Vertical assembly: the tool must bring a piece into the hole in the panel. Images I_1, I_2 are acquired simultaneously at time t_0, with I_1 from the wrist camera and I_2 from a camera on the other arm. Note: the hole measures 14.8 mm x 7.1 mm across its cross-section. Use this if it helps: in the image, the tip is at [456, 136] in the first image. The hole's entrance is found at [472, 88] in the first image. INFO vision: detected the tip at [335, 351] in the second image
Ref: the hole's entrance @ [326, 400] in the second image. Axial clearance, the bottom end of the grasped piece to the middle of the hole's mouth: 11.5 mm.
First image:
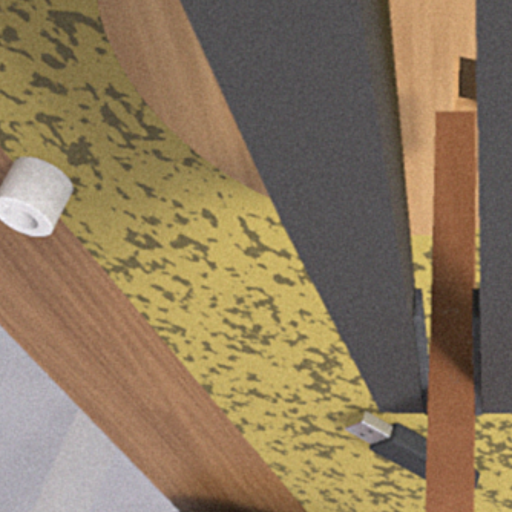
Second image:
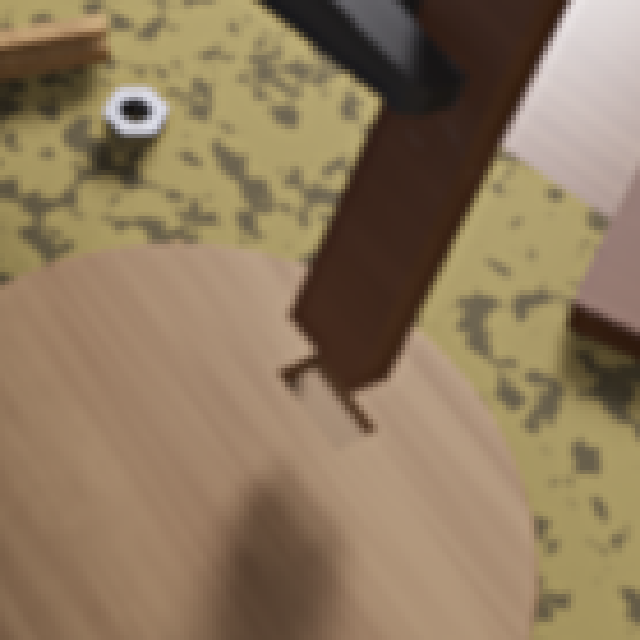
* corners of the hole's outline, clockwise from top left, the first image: [453, 54], [492, 63], [489, 120], [452, 113]
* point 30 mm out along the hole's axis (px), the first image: [430, 218]
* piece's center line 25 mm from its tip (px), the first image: [454, 253]
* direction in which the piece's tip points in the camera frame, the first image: [0.00, -0.91, 0.42]
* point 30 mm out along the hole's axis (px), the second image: [351, 265]
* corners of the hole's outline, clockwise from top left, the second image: [276, 372], [316, 351], [378, 429], [336, 451]
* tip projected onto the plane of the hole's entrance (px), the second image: [326, 400]
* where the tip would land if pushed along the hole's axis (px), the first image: [472, 88]
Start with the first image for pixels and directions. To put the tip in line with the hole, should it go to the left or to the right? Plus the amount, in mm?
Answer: 0 mm
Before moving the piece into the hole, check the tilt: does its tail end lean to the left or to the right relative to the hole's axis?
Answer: right
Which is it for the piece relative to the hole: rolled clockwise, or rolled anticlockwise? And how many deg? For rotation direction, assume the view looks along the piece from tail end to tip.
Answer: 2° anticlockwise
